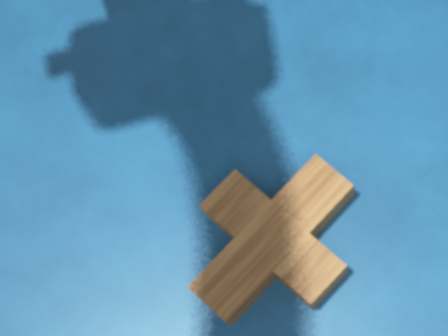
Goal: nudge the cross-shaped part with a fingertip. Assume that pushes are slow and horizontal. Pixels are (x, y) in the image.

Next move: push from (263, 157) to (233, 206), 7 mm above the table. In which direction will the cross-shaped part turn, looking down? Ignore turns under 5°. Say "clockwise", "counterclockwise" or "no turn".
counterclockwise
